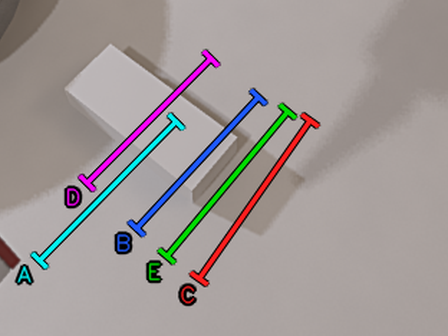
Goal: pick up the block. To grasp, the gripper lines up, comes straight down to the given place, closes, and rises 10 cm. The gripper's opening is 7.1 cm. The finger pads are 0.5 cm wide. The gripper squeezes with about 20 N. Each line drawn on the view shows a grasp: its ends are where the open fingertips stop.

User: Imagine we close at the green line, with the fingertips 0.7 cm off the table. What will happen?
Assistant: The fingers miss it, and close on air.
